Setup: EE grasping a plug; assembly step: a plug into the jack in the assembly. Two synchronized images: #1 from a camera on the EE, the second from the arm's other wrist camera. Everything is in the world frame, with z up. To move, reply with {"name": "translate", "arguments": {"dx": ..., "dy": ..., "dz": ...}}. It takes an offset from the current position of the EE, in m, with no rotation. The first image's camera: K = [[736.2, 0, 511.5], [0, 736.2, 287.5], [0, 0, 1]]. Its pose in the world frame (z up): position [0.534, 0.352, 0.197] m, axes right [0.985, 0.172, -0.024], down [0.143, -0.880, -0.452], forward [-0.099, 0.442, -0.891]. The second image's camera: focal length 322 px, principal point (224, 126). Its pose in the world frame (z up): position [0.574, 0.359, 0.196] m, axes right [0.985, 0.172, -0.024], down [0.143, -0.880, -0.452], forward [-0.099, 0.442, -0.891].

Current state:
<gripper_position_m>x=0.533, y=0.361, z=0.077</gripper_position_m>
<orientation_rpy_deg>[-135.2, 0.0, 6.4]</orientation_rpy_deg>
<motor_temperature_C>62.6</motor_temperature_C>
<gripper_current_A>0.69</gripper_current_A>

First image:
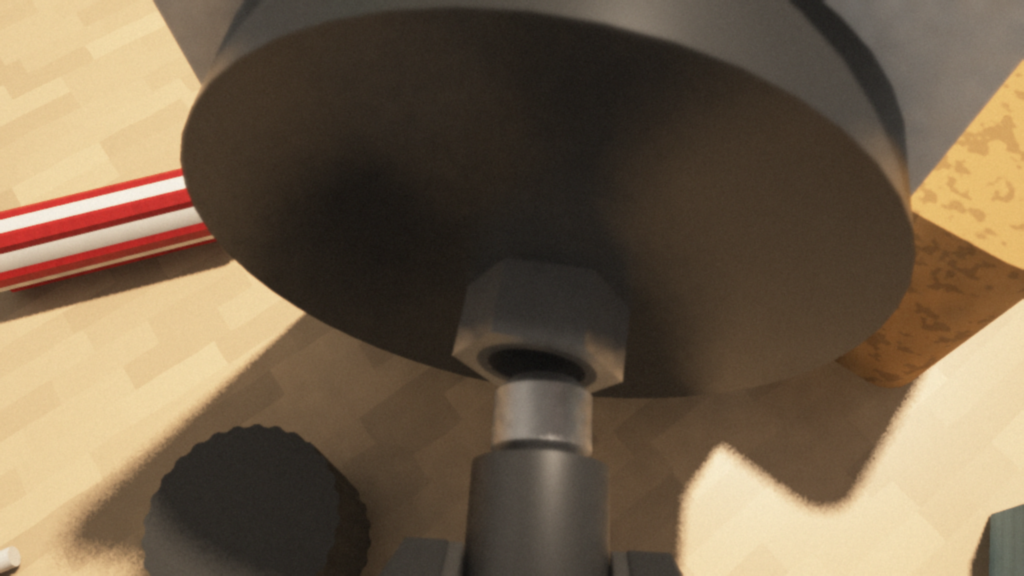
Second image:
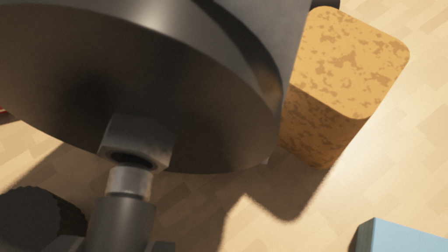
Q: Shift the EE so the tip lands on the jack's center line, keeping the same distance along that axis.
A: {"name": "translate", "arguments": {"dx": -0.002, "dy": 0.000, "dz": -0.001}}

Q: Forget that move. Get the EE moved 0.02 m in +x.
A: {"name": "translate", "arguments": {"dx": 0.020, "dy": 0.000, "dz": 0.000}}

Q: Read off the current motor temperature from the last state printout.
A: 62.6 C
